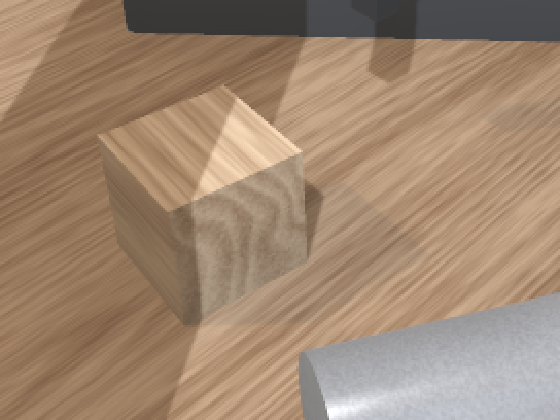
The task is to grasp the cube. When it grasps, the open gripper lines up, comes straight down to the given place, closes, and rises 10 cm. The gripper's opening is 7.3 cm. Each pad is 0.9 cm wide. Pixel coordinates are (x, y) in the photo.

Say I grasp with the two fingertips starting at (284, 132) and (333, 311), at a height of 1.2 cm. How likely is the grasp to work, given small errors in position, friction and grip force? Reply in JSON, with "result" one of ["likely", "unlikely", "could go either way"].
{"result": "unlikely"}
